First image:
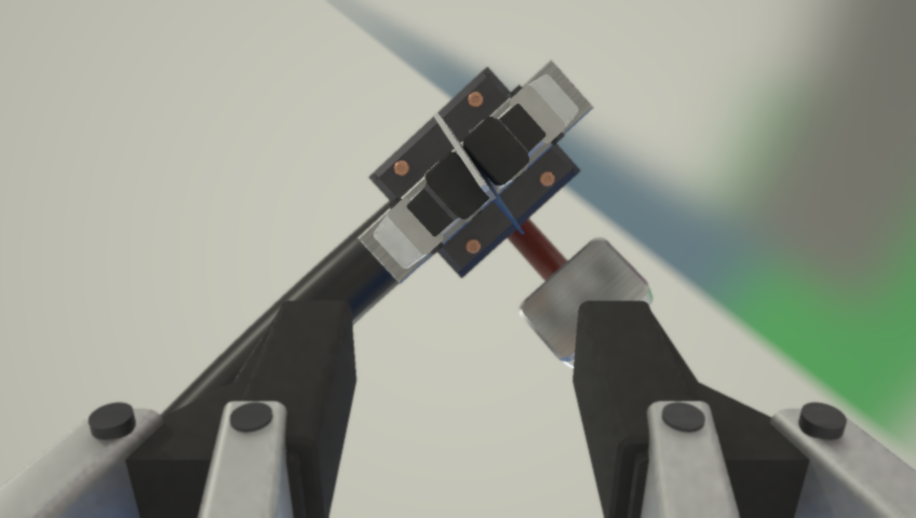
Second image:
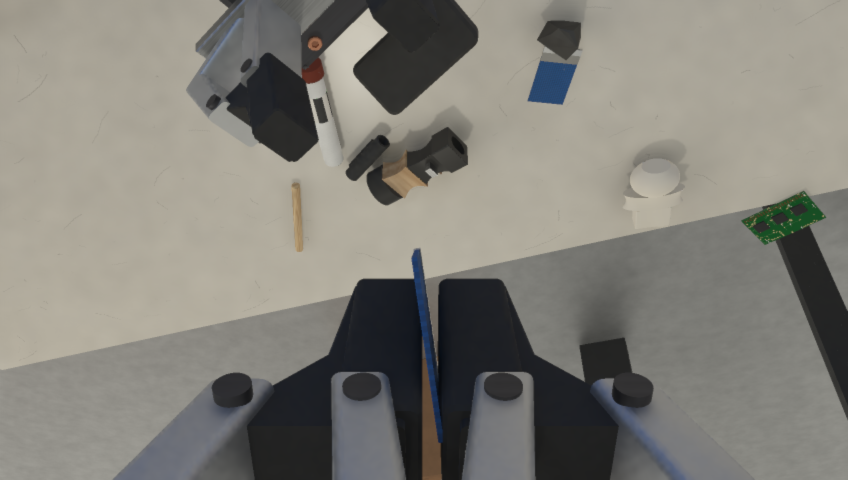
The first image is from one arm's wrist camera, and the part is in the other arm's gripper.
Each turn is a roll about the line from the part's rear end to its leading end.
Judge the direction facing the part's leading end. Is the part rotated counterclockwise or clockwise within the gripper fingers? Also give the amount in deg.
8° clockwise
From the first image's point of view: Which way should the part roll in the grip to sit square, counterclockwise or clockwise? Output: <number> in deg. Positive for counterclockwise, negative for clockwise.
+8
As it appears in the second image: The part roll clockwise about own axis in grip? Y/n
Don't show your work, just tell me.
no
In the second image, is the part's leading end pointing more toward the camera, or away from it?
away
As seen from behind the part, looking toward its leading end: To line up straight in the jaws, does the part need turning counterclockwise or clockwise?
clockwise
